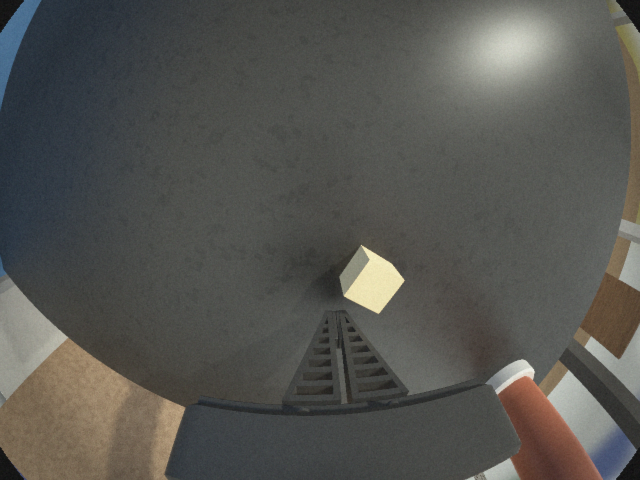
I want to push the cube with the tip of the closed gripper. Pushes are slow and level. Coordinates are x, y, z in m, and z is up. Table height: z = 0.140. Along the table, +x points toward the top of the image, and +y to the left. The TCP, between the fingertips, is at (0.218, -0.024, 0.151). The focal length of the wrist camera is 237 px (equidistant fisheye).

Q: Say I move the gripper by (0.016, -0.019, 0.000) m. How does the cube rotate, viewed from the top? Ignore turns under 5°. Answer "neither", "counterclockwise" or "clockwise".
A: counterclockwise

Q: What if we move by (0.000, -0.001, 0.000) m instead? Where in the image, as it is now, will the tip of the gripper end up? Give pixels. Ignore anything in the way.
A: (337, 315)

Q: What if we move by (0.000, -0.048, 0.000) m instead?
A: (409, 311)
